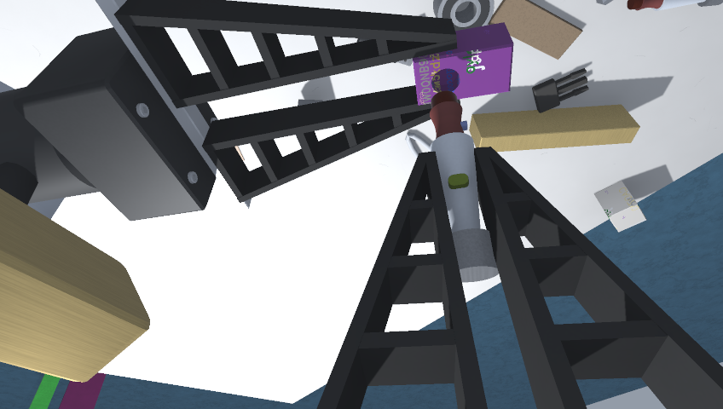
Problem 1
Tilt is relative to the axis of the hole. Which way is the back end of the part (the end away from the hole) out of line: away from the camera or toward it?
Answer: Away from the camera

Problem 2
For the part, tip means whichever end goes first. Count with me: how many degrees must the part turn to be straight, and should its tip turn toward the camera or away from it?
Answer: 14.2 degrees, away from the camera.

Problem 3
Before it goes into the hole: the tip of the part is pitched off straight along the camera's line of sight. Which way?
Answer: Toward the lens

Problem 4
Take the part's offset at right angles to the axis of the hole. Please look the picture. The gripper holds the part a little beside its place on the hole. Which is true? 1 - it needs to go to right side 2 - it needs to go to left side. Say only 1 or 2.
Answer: 1

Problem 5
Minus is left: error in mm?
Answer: -1.8 mm

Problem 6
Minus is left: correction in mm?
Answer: 1.8 mm
